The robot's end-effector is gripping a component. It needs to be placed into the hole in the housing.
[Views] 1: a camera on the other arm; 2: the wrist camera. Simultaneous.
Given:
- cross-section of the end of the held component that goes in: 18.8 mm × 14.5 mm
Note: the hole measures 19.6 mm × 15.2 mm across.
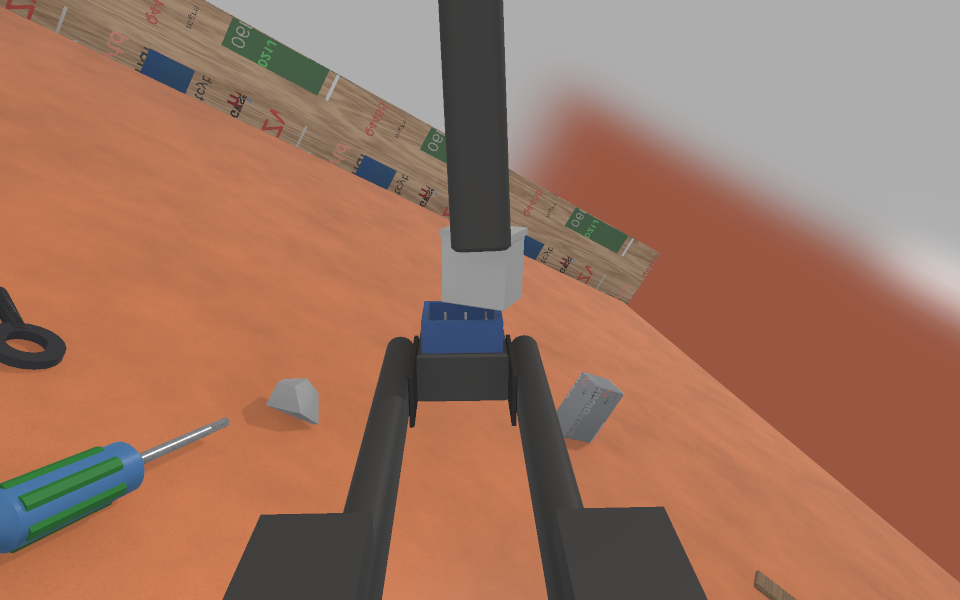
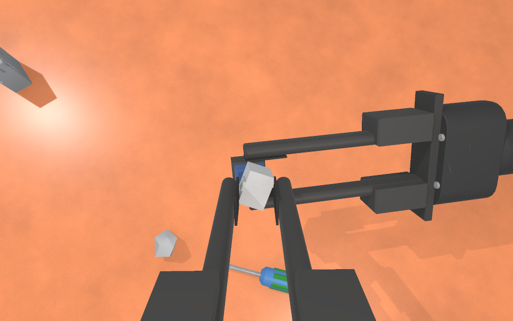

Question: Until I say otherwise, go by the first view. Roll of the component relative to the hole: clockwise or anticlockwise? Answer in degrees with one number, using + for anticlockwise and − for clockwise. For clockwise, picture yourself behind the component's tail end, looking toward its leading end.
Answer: -24

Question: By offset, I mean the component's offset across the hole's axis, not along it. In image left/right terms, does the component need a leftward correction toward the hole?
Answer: Yes

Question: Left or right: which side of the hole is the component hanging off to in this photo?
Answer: right

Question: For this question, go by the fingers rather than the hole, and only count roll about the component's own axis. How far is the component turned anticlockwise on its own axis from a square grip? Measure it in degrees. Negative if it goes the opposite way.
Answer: -21

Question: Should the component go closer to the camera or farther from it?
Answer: Farther

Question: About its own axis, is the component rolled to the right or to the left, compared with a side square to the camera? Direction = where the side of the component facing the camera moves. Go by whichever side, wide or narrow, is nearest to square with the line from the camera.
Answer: left
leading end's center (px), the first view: (482, 300)
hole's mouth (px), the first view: (462, 310)
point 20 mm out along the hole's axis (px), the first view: (461, 243)
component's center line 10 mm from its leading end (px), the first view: (483, 266)
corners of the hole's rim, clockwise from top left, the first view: (429, 302), (494, 302), (497, 319), (427, 320)
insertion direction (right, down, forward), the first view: [0.00, 0.95, 0.32]
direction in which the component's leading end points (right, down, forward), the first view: [-0.03, 0.96, 0.29]
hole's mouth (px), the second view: (251, 185)
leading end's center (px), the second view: (253, 178)
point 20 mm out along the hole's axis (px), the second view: (255, 198)
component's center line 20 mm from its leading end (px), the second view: (256, 190)
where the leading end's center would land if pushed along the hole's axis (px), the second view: (253, 176)
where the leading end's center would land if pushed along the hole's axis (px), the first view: (482, 312)
